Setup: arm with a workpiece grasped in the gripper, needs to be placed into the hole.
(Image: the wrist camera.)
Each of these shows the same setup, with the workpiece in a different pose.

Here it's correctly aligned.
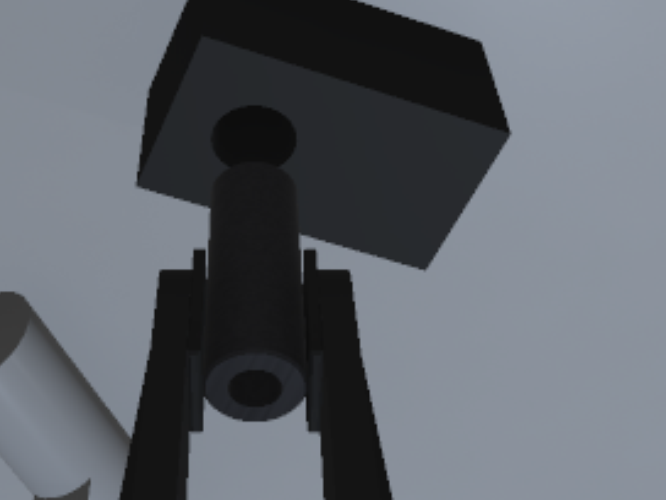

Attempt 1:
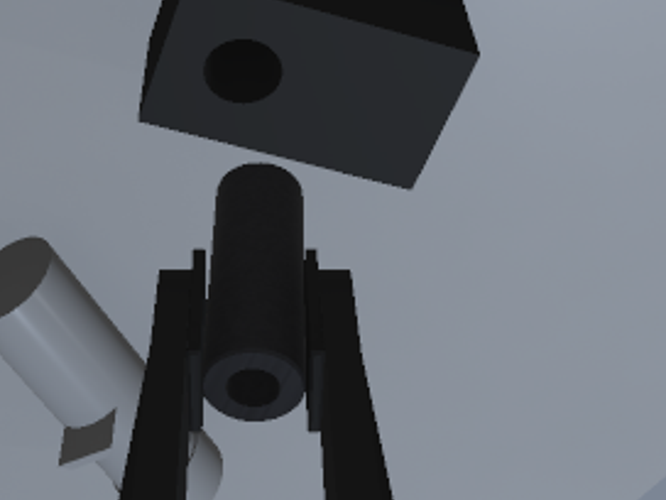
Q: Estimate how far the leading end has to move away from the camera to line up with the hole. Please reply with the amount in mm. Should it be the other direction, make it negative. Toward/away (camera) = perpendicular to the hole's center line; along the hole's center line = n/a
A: -0.7
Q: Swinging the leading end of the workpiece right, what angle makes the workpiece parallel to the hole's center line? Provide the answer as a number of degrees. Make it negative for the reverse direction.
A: -2
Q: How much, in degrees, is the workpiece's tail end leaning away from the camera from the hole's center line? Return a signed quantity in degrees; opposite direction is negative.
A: 0

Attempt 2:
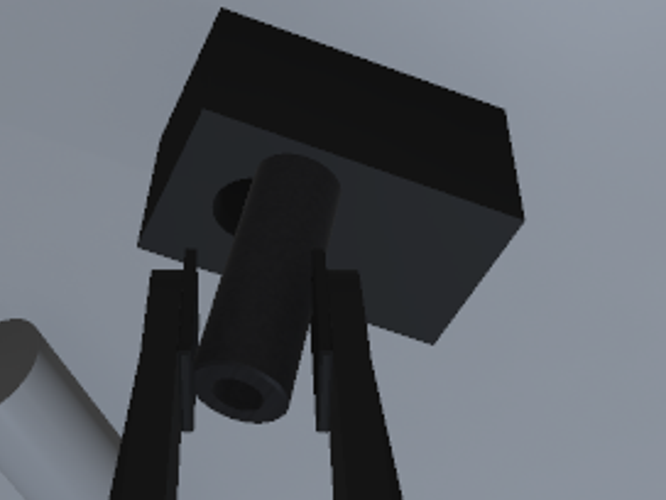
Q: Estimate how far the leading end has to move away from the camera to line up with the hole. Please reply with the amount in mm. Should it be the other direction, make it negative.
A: 8.7
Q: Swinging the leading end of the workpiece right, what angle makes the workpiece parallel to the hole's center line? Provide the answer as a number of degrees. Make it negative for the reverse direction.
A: -10
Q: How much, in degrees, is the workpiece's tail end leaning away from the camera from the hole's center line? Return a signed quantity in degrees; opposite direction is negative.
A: 7

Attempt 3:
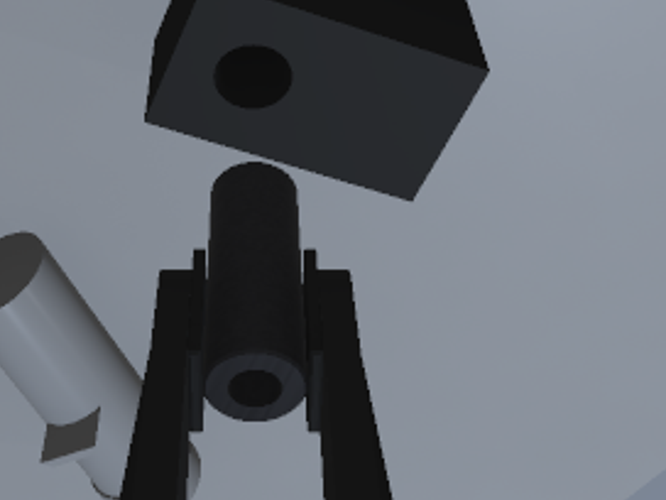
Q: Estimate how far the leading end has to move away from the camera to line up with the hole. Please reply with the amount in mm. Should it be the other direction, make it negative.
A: 0.3
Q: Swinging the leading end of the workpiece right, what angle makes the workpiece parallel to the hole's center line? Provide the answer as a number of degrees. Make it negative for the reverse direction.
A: 0
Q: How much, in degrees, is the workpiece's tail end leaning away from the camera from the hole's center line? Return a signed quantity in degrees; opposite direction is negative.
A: 0
